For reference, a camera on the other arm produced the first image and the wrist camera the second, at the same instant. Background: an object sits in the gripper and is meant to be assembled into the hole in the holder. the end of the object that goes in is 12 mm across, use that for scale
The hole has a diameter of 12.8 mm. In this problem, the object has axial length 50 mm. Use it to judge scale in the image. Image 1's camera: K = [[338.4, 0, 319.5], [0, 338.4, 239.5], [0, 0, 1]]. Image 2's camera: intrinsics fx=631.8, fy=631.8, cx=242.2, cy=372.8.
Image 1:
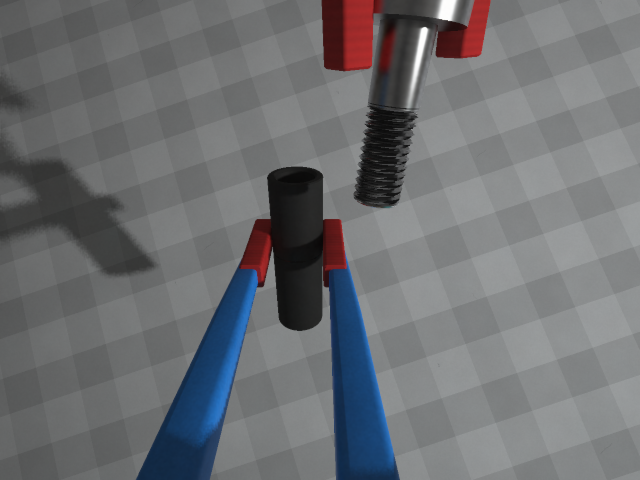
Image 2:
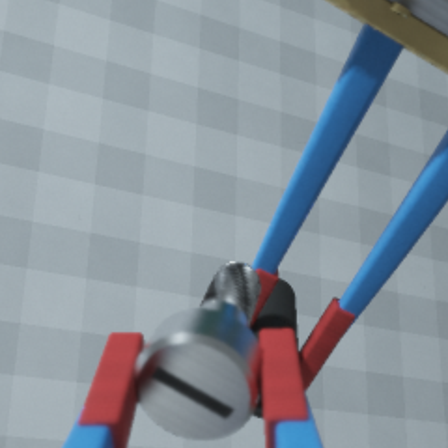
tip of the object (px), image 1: [375, 200]
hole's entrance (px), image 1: [295, 175]
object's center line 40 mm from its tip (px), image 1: [410, 13]
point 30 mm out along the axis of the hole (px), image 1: [291, 72]
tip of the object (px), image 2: [237, 283]
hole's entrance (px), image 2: [268, 393]
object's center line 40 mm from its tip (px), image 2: [204, 366]
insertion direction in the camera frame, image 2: [0.04, -0.52, 0.85]
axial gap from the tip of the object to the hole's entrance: 0.25 cm
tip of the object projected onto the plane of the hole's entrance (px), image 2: [238, 279]
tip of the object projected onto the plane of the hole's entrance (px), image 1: [374, 209]
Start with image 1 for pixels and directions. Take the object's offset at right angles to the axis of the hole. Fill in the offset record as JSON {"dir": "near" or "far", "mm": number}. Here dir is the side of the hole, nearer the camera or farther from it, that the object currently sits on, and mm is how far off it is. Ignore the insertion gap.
{"dir": "near", "mm": 25.3}
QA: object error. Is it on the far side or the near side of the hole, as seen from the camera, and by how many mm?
Near side, 25.3 mm
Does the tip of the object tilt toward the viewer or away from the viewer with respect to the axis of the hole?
toward
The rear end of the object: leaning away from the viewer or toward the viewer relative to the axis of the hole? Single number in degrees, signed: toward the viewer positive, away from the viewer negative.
-3.0
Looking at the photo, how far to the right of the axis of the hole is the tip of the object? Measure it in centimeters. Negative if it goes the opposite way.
2.31
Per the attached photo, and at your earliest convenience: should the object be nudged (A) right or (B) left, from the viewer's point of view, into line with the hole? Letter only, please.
B
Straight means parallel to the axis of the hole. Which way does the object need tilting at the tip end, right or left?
Right
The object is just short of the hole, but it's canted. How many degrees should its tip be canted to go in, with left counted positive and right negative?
-5.5°
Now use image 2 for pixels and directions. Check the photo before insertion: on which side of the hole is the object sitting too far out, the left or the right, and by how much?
The left, 9.6 mm
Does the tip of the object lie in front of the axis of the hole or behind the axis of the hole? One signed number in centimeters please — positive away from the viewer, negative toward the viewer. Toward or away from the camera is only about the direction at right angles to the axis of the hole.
-3.29
